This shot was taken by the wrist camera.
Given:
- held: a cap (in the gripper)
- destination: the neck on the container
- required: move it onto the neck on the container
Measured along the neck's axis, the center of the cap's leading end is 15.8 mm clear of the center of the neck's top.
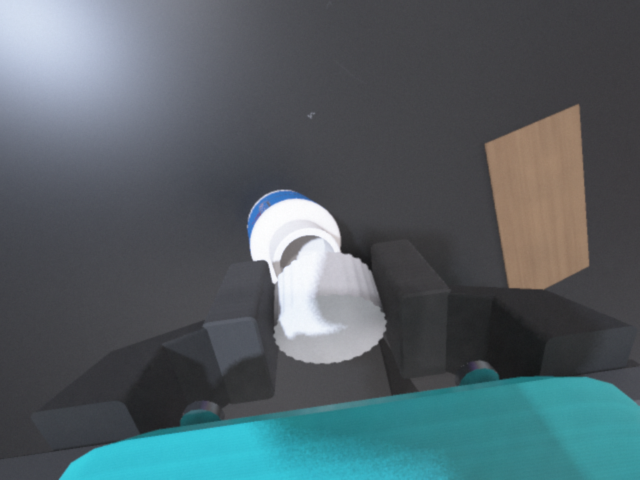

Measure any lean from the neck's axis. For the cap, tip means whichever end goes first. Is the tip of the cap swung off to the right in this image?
Yes.

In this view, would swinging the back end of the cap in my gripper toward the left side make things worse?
Yes

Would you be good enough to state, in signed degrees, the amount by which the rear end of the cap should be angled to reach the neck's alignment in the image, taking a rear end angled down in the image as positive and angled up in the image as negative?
-23°

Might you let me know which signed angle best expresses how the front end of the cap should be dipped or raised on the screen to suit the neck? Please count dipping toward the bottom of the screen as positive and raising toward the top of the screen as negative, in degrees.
+23°

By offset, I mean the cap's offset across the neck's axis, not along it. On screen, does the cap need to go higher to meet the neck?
Yes

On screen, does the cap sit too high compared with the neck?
No

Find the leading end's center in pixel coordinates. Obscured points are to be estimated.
[324, 289]

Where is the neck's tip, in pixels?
[308, 262]

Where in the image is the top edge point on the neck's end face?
[308, 230]

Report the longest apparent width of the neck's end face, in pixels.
67 px

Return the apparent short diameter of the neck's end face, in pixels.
62 px

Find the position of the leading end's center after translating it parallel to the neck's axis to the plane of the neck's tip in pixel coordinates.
[312, 270]

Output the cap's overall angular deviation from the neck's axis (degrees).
24 degrees
